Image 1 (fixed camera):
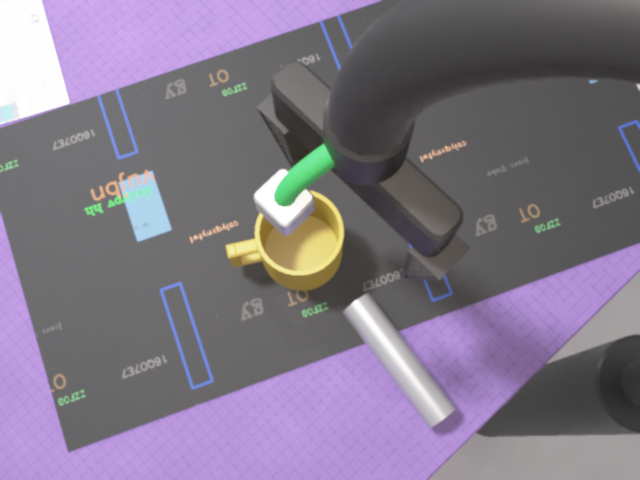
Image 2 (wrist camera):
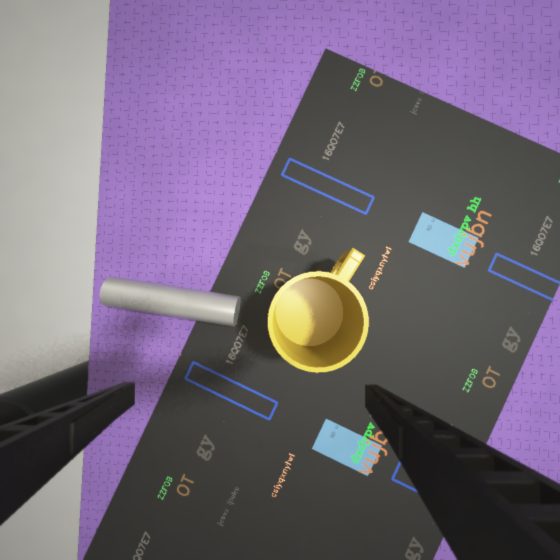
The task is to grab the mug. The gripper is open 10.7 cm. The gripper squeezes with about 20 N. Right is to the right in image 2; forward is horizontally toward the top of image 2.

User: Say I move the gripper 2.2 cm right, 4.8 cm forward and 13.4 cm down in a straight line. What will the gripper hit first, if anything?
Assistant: The mug
